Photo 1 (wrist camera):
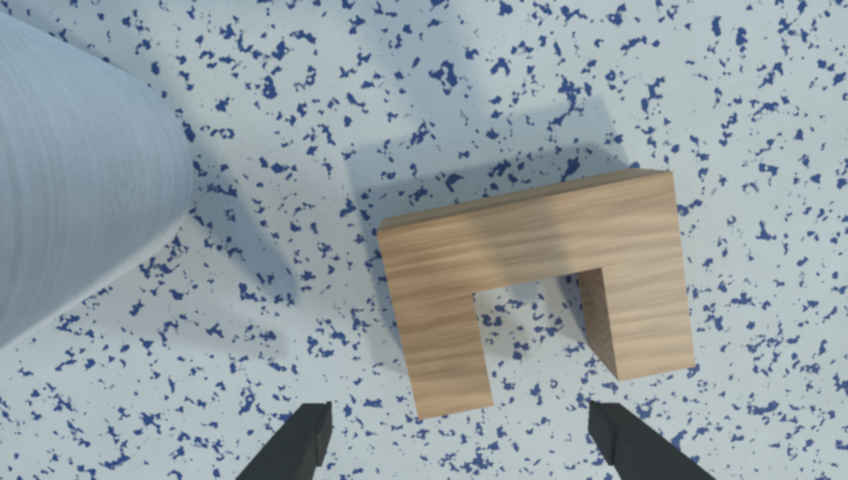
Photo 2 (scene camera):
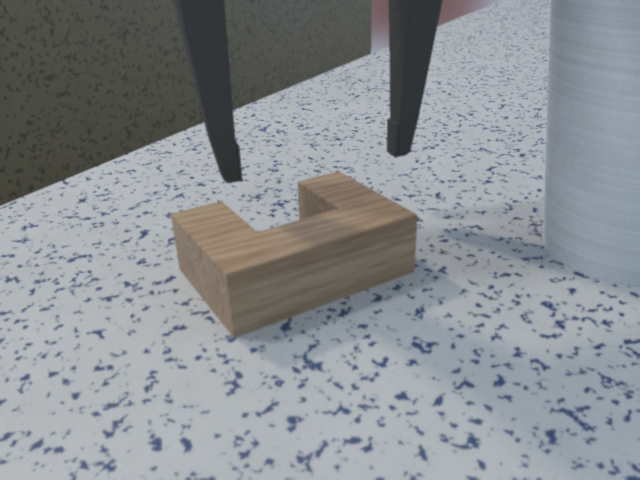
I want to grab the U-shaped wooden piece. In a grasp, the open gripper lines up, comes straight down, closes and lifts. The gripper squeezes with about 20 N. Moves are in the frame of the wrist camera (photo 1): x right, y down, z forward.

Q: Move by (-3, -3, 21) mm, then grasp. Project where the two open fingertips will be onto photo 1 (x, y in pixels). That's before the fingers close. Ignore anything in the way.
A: (334, 379) and (553, 379)

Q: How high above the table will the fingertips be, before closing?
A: 8 mm

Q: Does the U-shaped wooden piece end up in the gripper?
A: Yes
